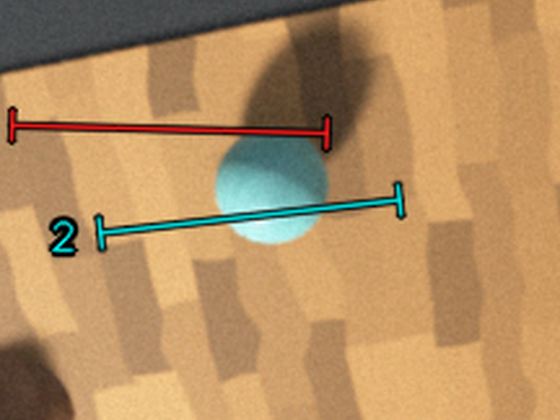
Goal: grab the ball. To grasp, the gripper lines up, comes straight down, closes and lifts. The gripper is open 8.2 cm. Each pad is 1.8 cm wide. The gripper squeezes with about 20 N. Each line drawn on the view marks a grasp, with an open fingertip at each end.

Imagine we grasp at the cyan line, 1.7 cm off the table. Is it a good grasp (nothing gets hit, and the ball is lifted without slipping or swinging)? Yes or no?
Yes
